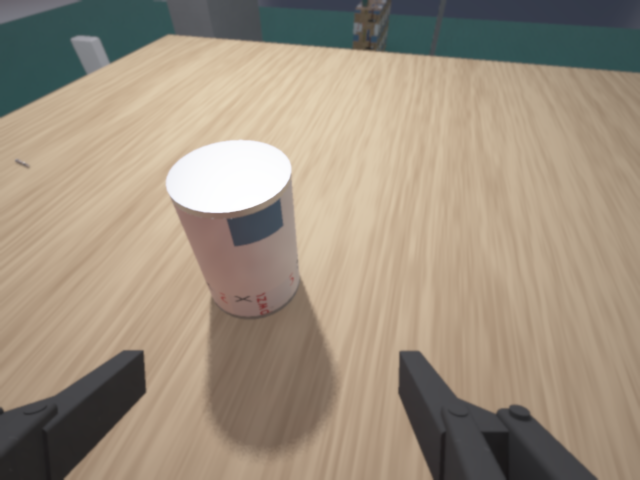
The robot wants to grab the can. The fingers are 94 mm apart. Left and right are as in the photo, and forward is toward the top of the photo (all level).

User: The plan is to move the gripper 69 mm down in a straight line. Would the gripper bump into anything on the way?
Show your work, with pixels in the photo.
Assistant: Path of the gripper's tip: [271, 372] to [286, 426]
Height above the table: 104 mm to 35 mm
Nothing is in the way.
Answer: No
